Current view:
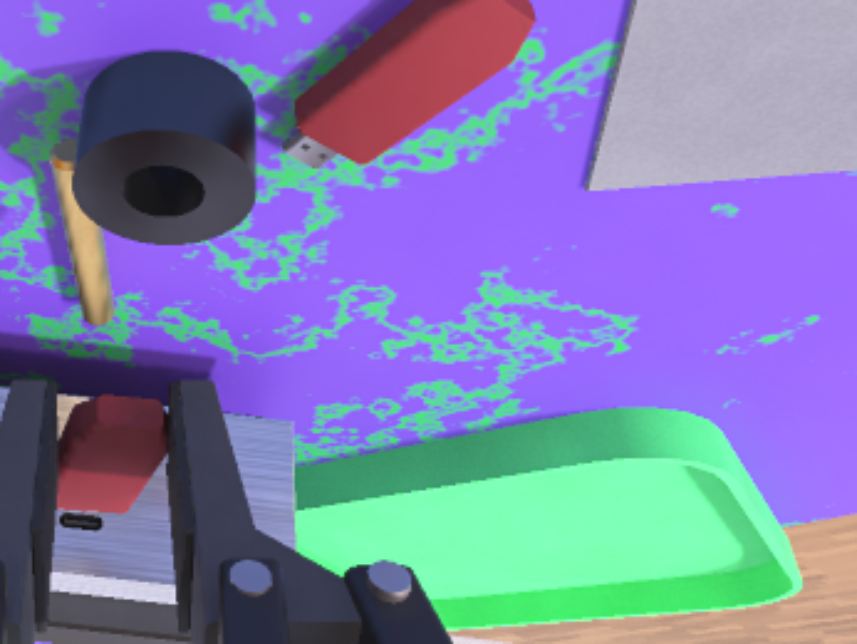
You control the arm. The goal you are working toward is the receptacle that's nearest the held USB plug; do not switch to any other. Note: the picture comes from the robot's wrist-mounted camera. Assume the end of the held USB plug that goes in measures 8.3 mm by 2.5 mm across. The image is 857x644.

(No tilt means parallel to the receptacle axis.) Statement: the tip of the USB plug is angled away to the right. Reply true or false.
false

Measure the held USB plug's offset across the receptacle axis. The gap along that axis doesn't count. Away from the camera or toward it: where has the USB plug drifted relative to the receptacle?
Toward it

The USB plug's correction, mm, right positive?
0.9 mm

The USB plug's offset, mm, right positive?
-0.9 mm

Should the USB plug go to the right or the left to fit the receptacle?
It should go to the right.
